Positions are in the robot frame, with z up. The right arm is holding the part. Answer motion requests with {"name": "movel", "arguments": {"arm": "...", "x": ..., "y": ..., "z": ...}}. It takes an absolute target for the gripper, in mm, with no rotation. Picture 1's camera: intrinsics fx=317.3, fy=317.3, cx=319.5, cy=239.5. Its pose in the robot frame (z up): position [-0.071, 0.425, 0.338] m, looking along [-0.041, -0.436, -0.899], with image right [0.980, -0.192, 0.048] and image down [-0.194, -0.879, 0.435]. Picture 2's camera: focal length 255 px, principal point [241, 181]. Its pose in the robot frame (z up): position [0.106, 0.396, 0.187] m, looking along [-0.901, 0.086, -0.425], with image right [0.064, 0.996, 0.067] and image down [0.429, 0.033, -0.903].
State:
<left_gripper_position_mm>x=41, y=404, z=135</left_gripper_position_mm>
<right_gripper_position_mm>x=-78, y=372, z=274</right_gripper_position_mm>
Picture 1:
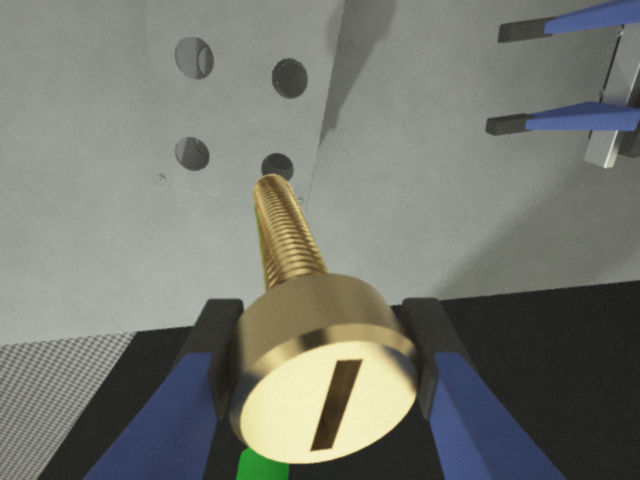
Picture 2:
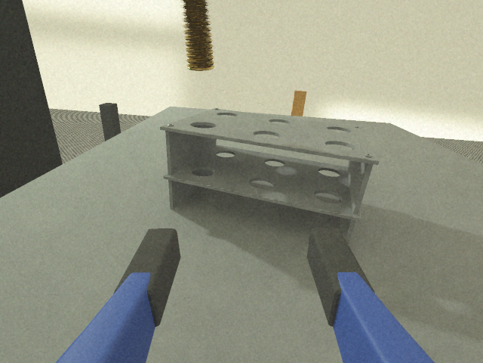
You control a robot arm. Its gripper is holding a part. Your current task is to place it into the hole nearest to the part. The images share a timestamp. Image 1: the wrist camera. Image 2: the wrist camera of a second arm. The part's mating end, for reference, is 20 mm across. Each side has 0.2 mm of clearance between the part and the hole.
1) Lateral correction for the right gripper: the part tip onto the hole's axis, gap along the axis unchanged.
{"name": "movel", "arguments": {"arm": "right", "x": -78, "y": 374, "z": 274}}
